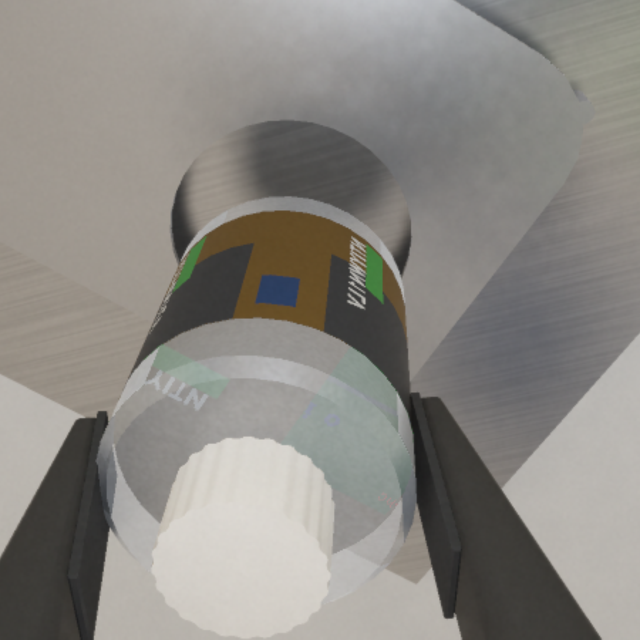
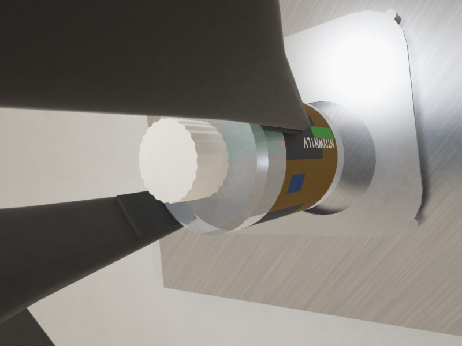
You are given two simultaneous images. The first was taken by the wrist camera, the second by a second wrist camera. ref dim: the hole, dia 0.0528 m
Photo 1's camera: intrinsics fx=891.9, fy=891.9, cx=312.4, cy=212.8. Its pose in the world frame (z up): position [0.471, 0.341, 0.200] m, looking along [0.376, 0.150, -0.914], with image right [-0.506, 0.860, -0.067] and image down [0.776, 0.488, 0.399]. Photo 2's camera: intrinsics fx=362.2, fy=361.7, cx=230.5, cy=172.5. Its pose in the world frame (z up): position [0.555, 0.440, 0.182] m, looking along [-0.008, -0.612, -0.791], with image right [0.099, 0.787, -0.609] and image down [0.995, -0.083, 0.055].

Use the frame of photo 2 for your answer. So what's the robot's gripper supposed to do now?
It's lined up and straight, so guide it straight in.
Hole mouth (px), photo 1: (289, 236)
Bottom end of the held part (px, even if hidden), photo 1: (289, 297)
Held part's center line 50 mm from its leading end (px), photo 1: (258, 473)
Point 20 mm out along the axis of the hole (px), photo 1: (280, 279)
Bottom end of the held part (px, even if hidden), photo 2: (293, 156)
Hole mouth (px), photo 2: (317, 158)
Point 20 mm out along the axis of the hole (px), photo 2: (297, 159)
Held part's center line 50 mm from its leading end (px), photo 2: (212, 159)
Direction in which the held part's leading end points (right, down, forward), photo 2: [0.61, -0.05, 0.79]
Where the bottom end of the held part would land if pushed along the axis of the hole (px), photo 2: (321, 155)
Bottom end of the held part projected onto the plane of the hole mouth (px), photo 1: (301, 236)

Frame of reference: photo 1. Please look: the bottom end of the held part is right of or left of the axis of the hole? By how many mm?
Right, 2.4 mm

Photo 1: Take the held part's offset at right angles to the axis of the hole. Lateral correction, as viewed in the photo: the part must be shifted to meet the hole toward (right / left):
Left
